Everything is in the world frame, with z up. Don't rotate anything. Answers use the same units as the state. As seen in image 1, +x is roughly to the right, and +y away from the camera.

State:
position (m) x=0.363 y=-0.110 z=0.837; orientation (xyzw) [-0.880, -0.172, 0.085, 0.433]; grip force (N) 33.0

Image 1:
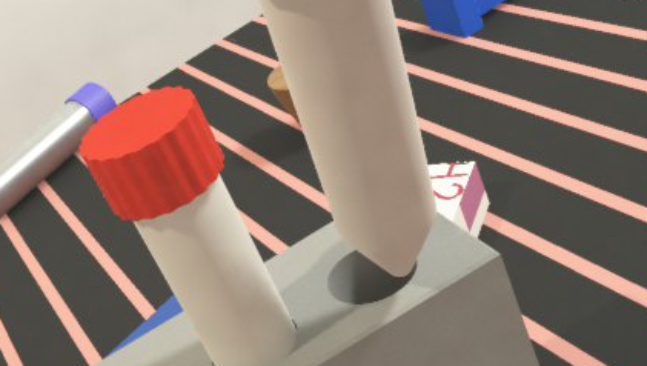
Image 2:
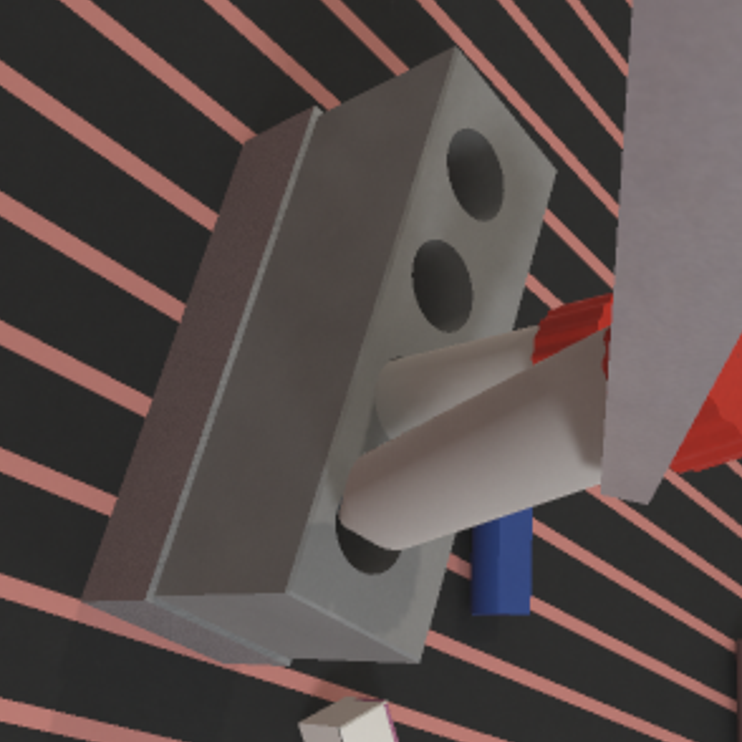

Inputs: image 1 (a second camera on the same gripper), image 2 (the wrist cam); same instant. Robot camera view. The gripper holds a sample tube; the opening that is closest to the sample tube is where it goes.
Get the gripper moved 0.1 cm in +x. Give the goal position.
x=0.364 y=-0.110 z=0.837
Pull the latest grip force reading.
33.0 N
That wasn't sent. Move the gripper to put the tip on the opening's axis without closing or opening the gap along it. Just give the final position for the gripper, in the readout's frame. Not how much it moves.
x=0.356 y=-0.101 z=0.837
